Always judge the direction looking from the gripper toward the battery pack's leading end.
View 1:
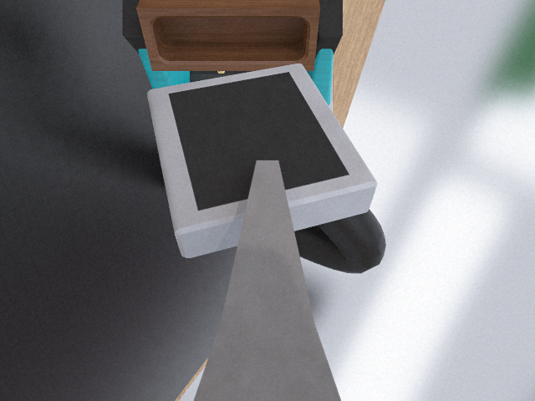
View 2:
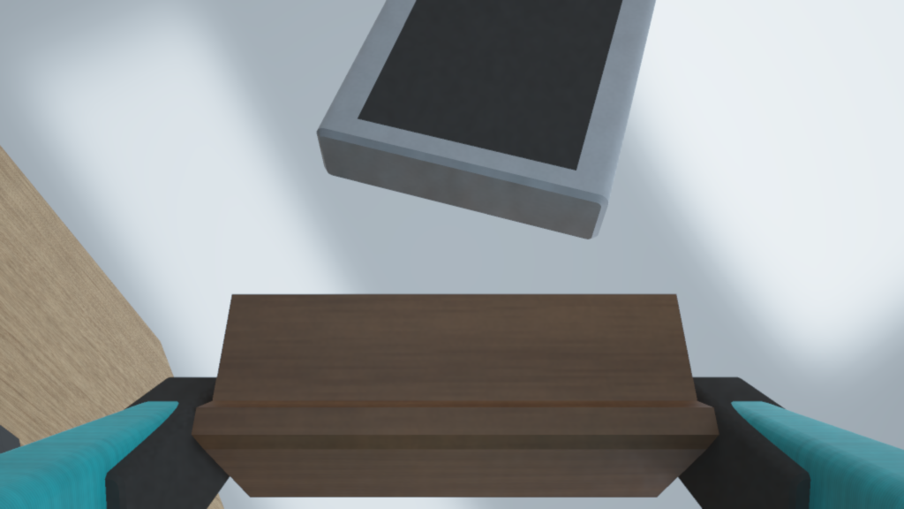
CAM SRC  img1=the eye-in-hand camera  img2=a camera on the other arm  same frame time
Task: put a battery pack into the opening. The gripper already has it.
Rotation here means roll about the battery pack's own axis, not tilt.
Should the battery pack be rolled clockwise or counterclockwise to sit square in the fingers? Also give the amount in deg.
0°
